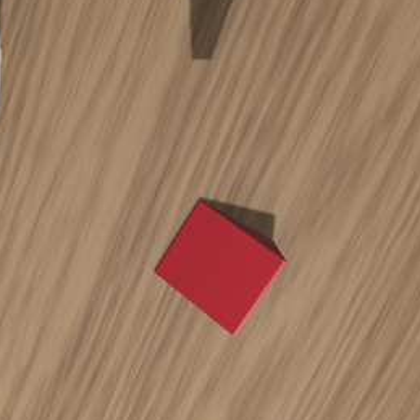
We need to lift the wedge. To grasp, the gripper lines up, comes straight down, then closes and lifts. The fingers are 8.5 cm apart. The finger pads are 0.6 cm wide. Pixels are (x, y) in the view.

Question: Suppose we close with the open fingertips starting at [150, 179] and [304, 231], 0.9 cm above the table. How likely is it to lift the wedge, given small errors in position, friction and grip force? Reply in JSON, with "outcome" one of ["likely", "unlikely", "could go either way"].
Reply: {"outcome": "unlikely"}
